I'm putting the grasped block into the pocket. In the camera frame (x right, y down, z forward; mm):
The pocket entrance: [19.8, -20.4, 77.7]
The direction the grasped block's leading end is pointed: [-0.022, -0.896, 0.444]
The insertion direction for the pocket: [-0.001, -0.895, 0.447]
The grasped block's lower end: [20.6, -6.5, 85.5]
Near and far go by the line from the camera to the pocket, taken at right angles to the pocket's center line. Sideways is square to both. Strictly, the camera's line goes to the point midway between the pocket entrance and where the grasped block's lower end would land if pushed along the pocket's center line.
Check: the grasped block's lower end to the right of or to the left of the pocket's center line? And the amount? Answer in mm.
left, 3.1 mm
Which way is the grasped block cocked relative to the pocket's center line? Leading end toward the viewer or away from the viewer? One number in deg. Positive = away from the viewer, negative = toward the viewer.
-0.5
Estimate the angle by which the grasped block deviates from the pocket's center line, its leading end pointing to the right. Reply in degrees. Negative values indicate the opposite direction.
-1.1
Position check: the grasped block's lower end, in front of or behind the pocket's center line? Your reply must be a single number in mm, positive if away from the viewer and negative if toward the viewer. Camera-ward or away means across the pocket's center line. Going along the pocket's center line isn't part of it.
12.9
